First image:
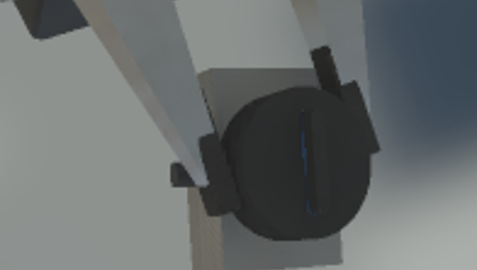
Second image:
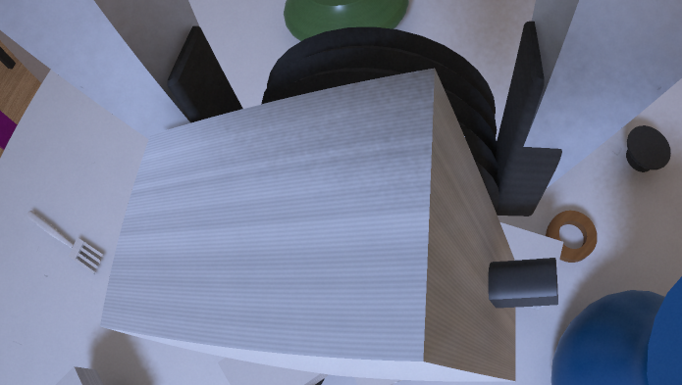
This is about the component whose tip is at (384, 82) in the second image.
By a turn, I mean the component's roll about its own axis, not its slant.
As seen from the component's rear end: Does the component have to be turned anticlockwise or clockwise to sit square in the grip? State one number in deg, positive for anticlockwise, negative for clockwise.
-17

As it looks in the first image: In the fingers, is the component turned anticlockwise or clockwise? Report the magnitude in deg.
Clockwise, 17°
